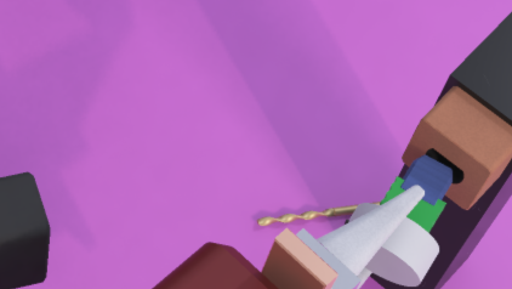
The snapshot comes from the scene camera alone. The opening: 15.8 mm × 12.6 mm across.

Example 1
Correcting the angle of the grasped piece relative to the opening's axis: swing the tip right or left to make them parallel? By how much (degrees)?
11° right

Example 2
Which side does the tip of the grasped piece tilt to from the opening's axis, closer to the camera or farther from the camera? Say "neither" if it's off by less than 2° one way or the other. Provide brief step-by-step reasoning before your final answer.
If it were straight, the grasped piece would be seen about 58° from end-on
It's seen about 68° from end-on
Its back end leans 68 - 58 = 10° farther from the camera, so its tip points closer to the camera
Answer: closer

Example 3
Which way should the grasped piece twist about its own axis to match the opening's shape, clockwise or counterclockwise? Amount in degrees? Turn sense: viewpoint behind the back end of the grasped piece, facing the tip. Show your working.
Across its tip, its midline runs from (421, 157) to (452, 173)
Matched to the opening, that would run from (421, 157) to (452, 173)
So it's rolled about 0°
Answer: 0°

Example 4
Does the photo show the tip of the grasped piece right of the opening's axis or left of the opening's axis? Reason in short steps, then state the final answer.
Tip at (436, 165), opening at (444, 166)
Gap along the axis ≈ 1.6 mm
Pushed straight in, it lands at (439, 162)
Its miss has a component of 6.2 px left
Scale that way ≈ 2.95 px/mm
Offset = 6.2 / 2.95 = 2.1 mm
Answer: left

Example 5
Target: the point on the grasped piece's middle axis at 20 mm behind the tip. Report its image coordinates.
(407, 212)

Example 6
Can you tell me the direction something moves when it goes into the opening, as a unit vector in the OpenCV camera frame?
[0.69, -0.65, 0.32]

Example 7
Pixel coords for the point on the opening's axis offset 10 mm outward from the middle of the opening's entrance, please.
(426, 184)

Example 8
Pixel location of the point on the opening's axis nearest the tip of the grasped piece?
(441, 169)
